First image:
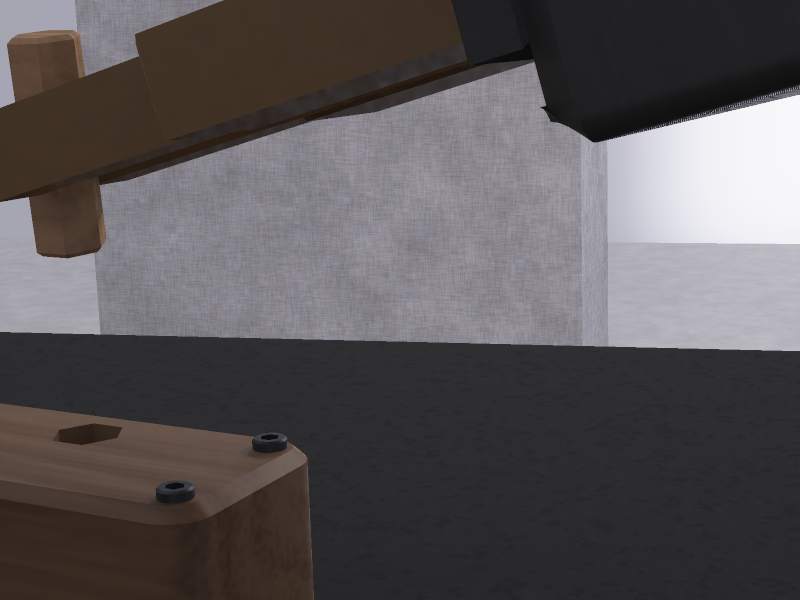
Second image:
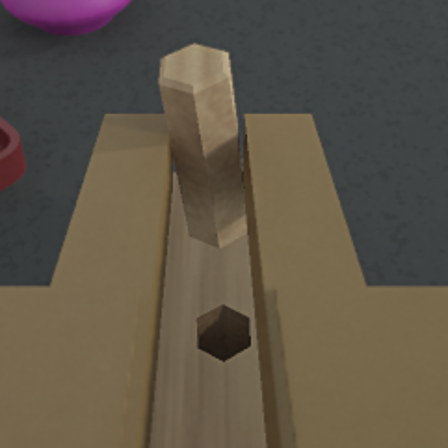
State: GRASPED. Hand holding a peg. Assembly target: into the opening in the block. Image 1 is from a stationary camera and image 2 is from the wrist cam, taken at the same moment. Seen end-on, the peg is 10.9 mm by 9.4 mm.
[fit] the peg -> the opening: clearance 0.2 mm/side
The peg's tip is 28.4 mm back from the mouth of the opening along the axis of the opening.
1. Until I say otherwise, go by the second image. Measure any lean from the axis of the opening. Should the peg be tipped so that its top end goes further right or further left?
right

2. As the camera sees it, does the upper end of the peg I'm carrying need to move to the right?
Yes

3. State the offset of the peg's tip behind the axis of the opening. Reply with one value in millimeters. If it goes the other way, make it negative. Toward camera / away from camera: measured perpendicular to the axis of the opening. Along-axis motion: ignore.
0.1
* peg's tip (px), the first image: (72, 250)
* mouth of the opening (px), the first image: (87, 433)
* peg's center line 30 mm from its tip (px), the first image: (44, 47)
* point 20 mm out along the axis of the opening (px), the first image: (77, 305)
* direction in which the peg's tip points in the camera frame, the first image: [0.07, 0.95, 0.29]
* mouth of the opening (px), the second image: (223, 332)
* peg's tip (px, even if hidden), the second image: (219, 223)
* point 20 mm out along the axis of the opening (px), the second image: (220, 258)
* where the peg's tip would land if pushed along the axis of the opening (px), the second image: (223, 331)
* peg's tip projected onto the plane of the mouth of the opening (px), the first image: (87, 433)
